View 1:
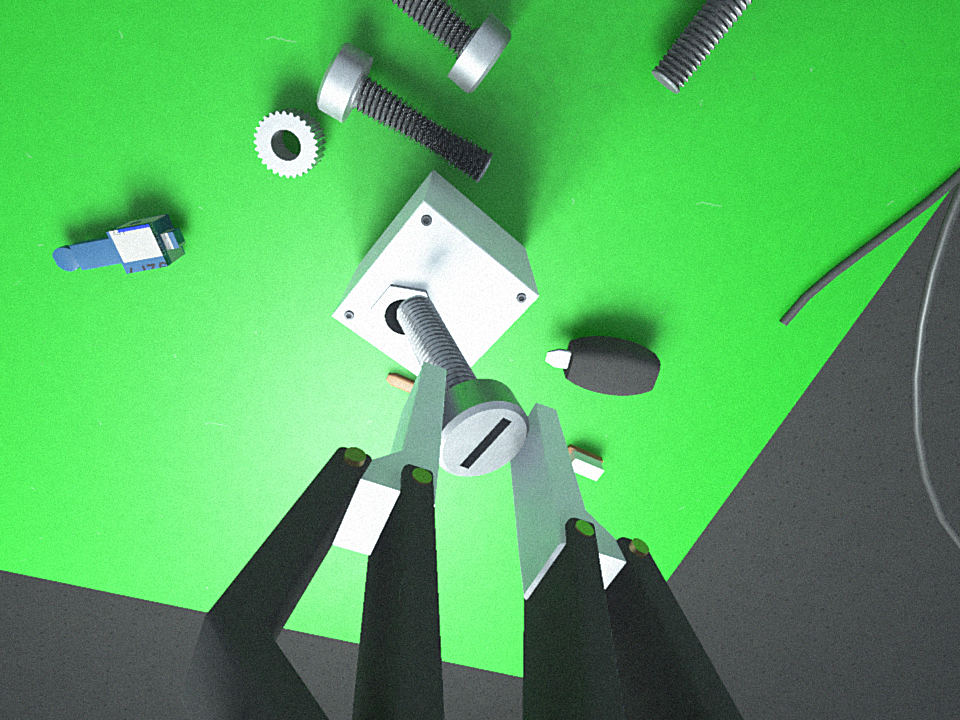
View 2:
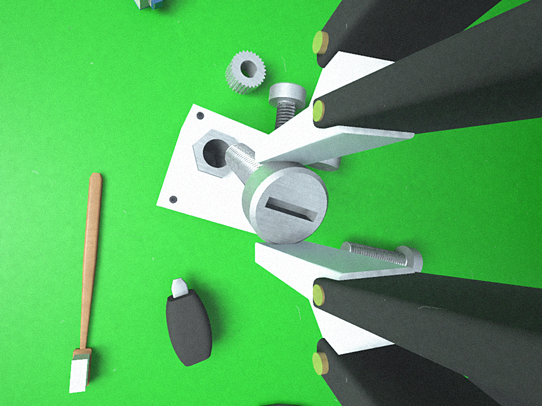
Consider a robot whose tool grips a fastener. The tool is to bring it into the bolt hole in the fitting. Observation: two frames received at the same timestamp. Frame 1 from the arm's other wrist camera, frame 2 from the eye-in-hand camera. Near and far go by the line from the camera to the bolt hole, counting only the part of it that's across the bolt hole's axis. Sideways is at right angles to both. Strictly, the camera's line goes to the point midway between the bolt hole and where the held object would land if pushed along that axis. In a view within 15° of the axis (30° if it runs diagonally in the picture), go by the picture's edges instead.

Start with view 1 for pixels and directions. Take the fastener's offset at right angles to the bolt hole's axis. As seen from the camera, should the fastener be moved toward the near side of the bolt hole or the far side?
far
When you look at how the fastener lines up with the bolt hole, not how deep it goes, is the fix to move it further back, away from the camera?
Yes
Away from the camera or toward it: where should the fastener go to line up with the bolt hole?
Away from it
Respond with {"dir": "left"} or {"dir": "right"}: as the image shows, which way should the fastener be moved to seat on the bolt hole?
{"dir": "left"}
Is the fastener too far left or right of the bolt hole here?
right
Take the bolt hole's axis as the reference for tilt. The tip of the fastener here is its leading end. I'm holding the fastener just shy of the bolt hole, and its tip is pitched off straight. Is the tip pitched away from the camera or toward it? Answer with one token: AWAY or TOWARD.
TOWARD
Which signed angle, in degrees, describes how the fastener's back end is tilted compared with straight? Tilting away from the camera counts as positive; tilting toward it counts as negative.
+4°
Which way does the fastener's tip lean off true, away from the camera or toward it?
Toward
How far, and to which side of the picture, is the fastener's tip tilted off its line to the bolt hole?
21° to the left
